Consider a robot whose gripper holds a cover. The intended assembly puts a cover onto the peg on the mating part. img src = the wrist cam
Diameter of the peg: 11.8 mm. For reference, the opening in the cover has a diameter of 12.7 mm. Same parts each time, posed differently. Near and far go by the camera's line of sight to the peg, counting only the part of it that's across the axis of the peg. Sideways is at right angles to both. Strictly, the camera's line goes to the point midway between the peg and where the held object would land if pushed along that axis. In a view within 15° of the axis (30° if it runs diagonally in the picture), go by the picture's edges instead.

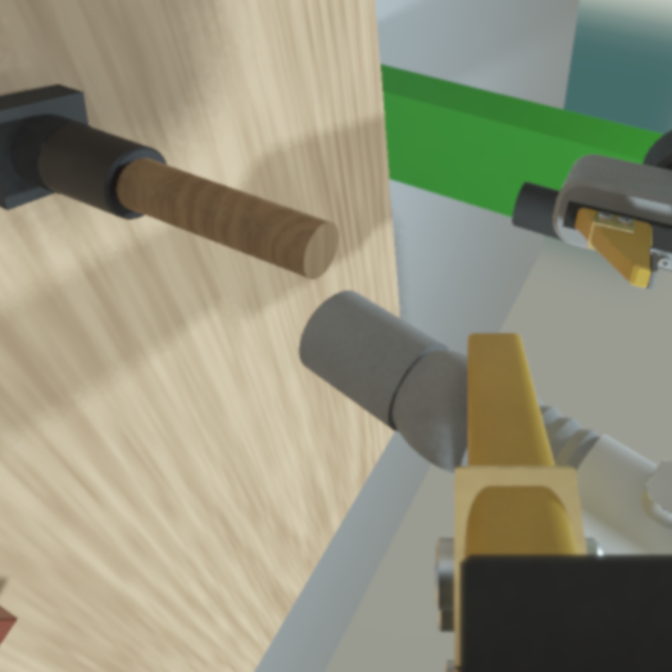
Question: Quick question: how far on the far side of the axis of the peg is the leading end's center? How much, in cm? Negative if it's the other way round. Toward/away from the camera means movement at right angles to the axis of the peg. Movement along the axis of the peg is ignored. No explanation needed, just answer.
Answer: 0.41
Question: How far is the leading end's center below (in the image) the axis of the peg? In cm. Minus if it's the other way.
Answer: 1.33
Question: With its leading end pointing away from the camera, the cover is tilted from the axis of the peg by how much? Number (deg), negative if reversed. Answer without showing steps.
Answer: 10

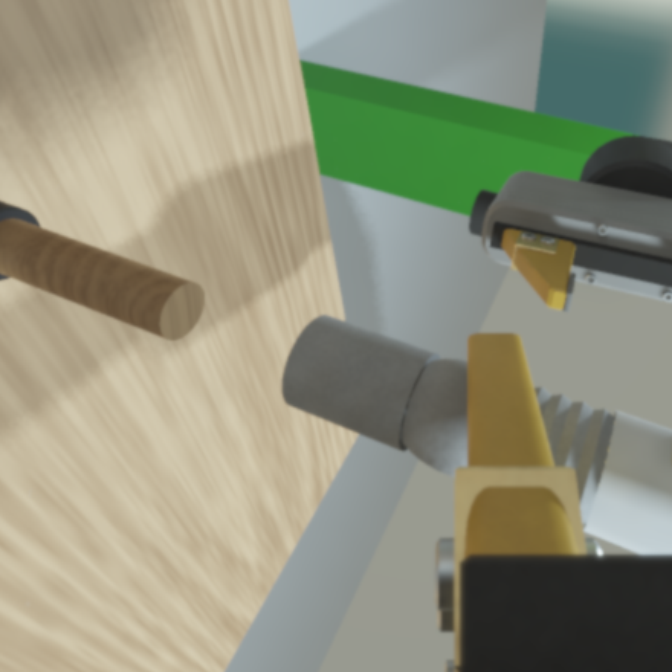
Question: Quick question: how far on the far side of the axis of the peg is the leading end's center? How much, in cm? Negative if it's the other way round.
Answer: 0.00
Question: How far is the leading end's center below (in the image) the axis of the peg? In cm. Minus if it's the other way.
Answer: 0.01
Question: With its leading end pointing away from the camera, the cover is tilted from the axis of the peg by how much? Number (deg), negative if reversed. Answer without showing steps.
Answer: 0

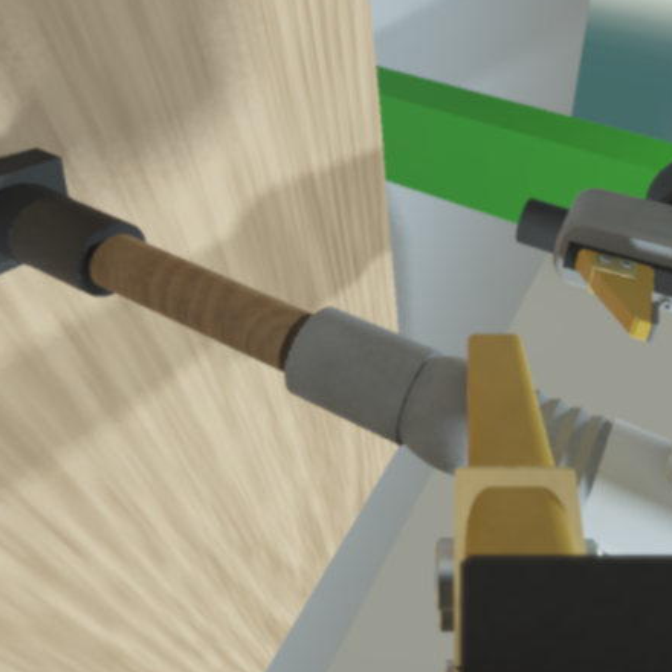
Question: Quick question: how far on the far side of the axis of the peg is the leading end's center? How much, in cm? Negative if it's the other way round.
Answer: 0.00
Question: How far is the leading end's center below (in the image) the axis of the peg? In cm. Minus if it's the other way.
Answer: 0.00
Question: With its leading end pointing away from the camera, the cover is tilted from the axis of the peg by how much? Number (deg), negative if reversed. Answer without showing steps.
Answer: 0

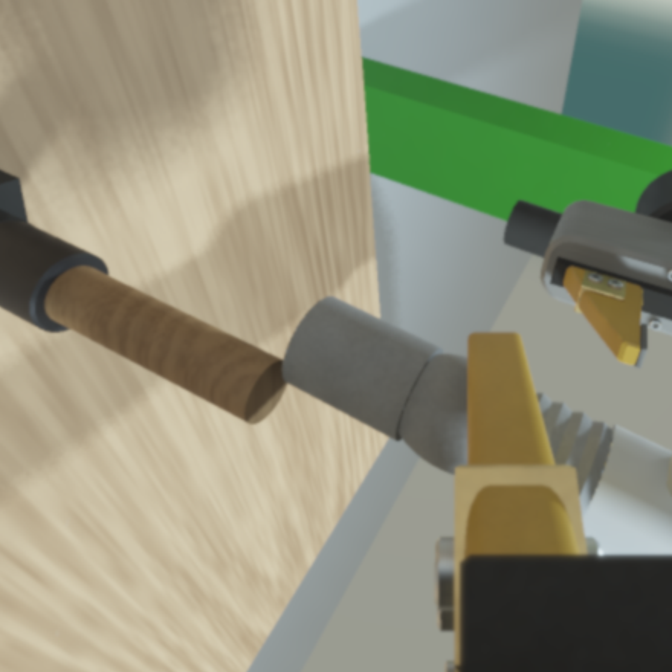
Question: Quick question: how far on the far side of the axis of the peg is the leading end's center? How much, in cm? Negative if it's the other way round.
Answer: 0.11
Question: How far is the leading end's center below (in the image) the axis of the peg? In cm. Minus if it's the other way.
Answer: -1.12
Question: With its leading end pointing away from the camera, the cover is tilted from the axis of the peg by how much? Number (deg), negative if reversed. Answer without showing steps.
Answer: -4

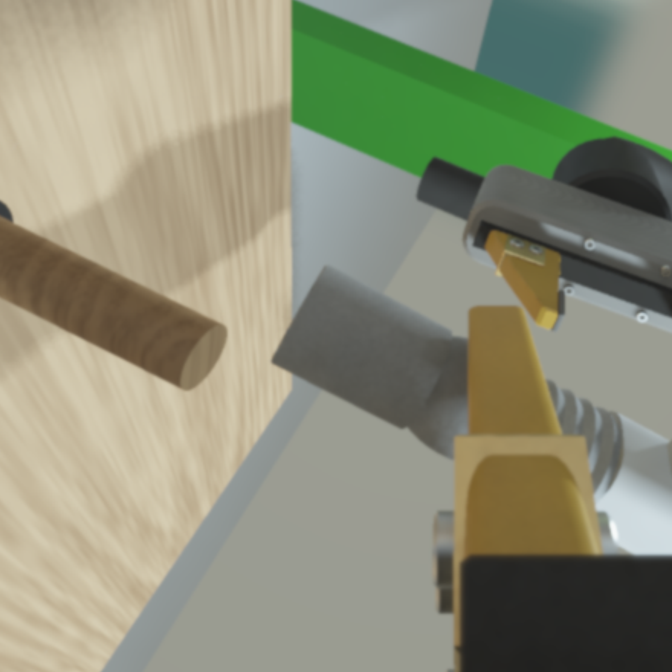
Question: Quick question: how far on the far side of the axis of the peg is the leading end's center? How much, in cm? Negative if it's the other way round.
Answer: -0.89
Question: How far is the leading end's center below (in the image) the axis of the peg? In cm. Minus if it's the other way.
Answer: -1.24
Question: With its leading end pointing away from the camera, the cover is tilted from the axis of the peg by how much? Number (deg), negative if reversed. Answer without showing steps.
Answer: -15
